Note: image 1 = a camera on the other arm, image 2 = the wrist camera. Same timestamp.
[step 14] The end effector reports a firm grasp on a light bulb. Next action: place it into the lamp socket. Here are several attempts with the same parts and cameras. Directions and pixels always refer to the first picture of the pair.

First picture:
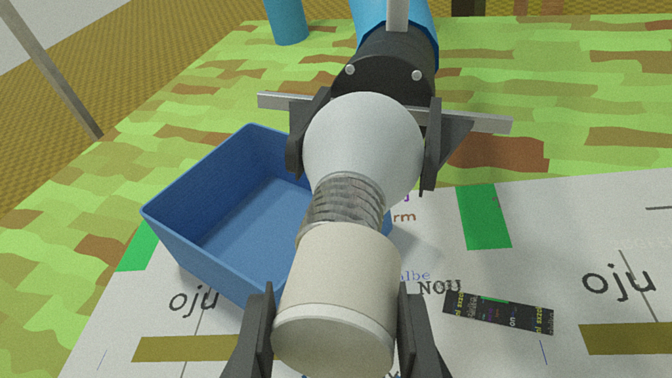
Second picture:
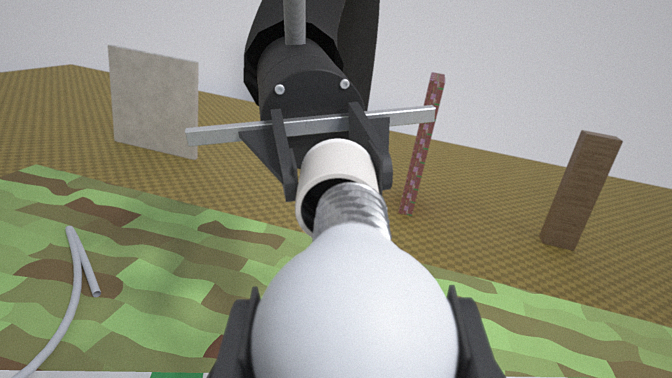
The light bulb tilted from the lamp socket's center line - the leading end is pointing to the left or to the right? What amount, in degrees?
left, 2°
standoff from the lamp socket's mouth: 1 mm

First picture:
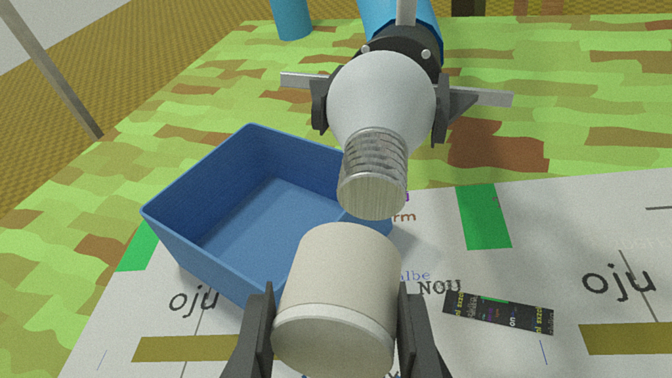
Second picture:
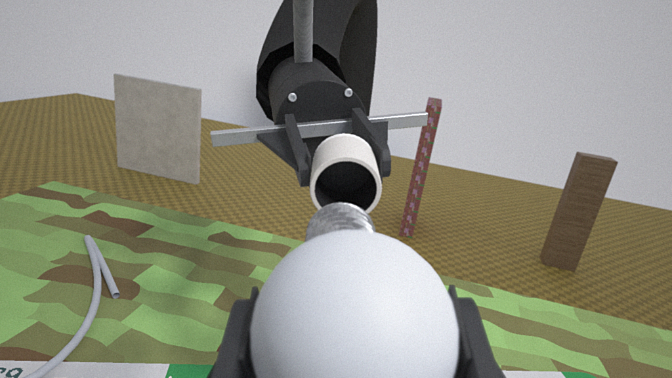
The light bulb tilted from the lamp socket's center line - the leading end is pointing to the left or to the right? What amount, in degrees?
right, 3°
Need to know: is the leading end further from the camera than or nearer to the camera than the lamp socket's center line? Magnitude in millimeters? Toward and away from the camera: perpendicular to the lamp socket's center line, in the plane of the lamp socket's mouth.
further, 2 mm
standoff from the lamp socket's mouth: 31 mm

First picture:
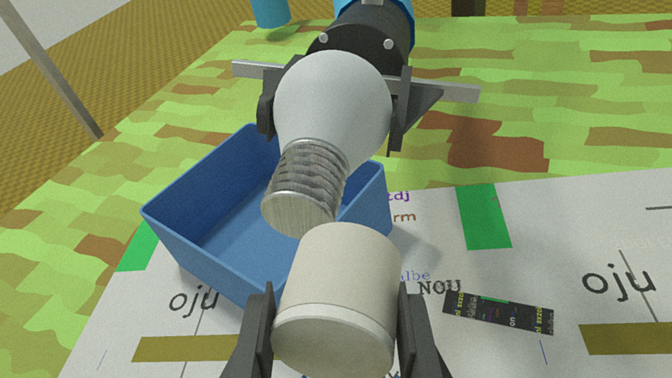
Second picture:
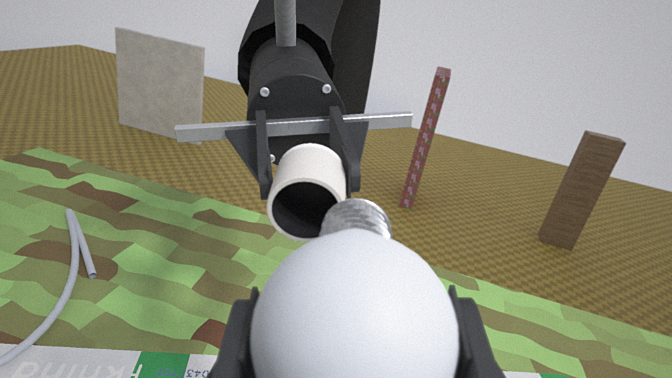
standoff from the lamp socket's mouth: 13 mm

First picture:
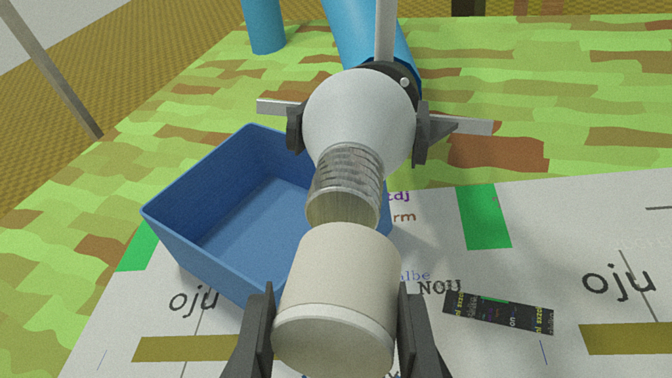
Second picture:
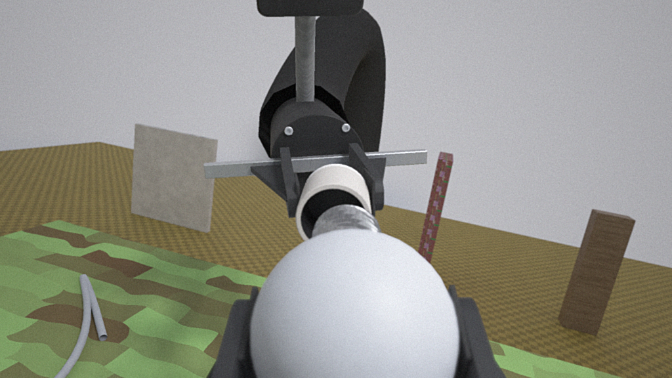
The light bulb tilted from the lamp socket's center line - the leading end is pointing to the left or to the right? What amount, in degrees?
right, 2°
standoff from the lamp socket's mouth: 16 mm

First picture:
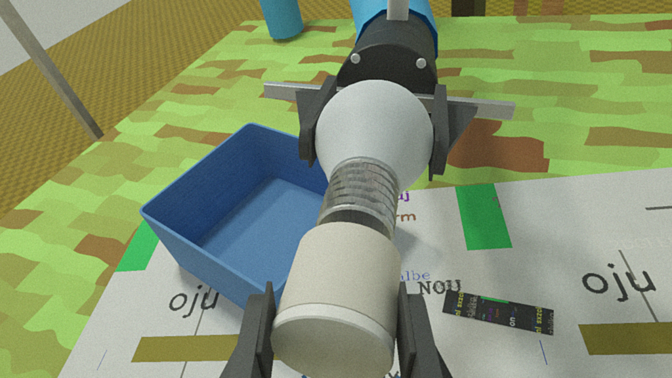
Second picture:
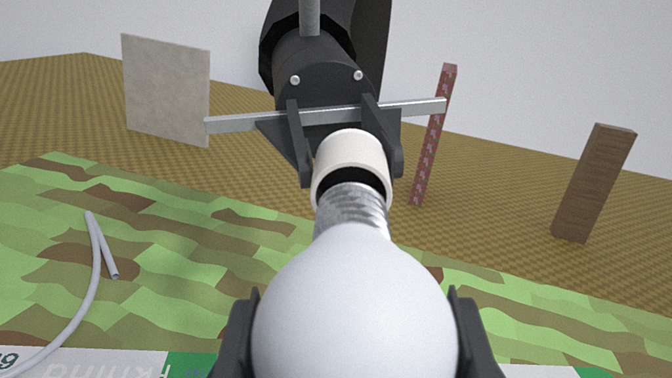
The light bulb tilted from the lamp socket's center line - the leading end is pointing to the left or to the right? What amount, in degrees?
0°
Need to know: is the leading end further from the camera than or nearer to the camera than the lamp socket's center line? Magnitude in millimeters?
0 mm
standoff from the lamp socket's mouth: 9 mm

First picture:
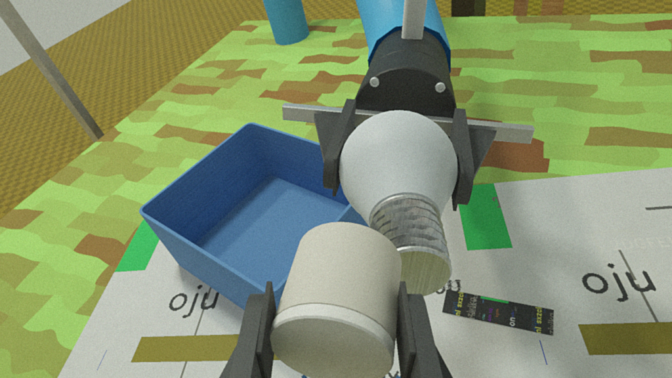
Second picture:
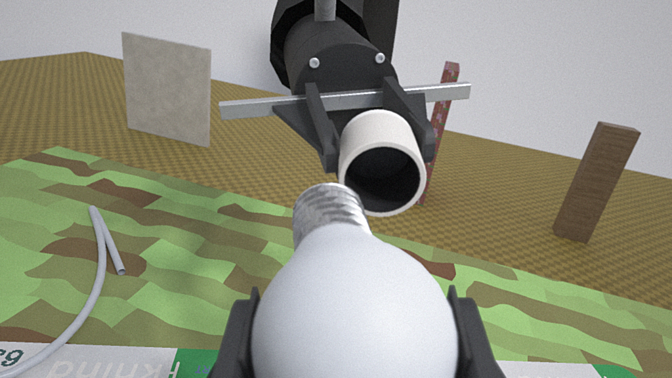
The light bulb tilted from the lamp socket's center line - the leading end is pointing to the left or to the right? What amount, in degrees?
right, 9°
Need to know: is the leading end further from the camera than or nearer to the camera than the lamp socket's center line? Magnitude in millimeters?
further, 9 mm
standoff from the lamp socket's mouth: 5 mm
